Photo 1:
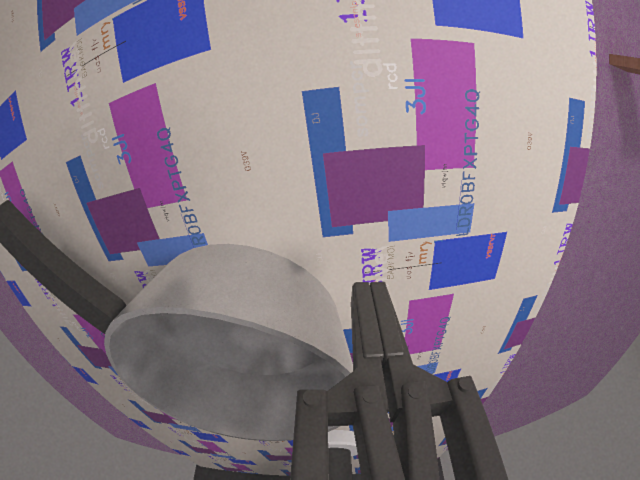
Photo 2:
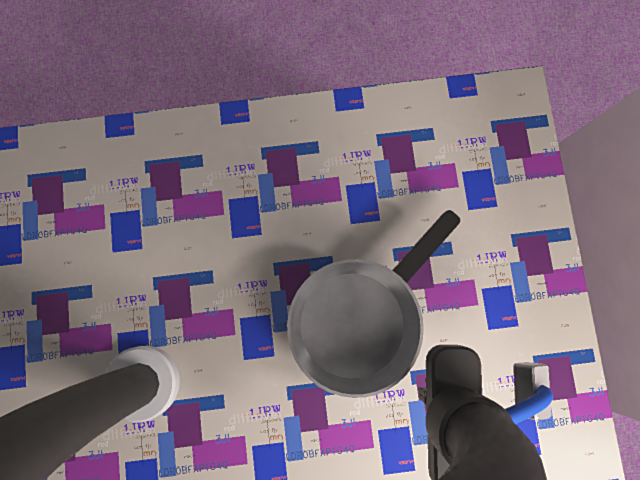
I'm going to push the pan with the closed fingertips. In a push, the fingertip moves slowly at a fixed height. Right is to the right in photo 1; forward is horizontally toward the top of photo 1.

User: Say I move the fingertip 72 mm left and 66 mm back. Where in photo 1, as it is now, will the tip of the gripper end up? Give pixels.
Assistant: (227, 375)

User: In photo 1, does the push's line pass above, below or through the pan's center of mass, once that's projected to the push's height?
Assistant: Through it

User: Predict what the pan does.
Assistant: It slides along with almost no turn.

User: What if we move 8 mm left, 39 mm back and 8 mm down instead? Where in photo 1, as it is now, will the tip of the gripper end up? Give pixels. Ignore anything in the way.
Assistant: (341, 339)

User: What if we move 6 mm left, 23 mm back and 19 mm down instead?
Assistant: (346, 303)

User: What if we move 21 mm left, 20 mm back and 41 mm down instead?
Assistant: (315, 270)
